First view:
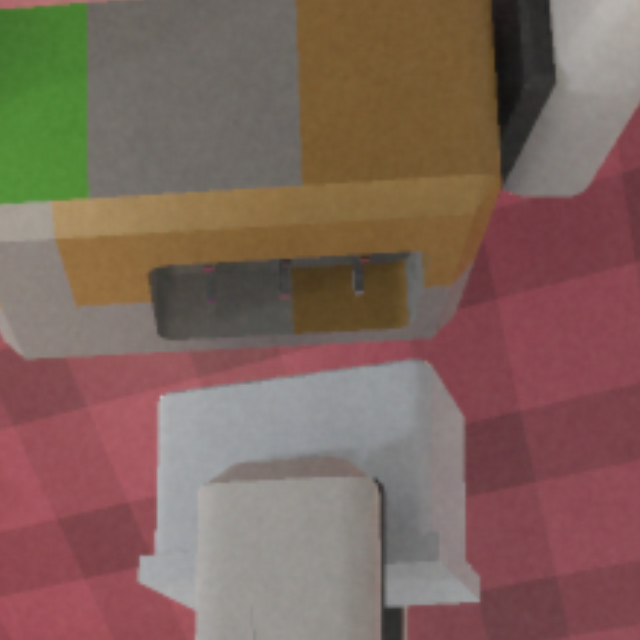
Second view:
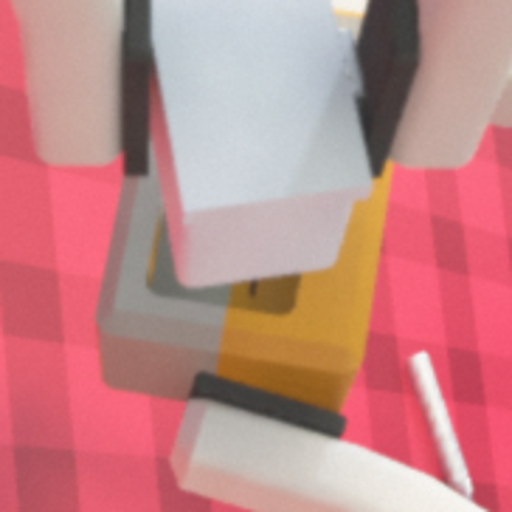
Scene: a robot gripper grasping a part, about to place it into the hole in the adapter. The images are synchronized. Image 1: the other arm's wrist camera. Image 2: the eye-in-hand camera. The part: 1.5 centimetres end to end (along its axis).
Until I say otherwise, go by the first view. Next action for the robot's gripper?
Swing the part's rear end 2 degrees right, pivoting on its leading end. Turn it 19 degrees clockwise, as seen from its rear end. Move the part 2 mm left. Then slide it straight in.

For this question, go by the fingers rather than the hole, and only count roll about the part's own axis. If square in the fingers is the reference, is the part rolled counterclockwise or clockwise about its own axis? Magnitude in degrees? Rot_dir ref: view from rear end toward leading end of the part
10 degrees counterclockwise
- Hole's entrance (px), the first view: (286, 299)
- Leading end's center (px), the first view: (313, 405)
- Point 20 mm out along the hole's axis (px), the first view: (293, 544)
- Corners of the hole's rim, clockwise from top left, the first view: (145, 266), (434, 250), (411, 328), (158, 341)
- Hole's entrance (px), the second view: (236, 206)
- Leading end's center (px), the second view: (238, 175)
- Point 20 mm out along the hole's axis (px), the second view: (251, 86)
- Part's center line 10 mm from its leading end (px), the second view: (248, 110)
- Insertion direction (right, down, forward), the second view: [0.02, 0.22, 0.98]
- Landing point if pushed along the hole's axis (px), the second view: (232, 223)
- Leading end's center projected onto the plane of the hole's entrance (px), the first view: (309, 298)
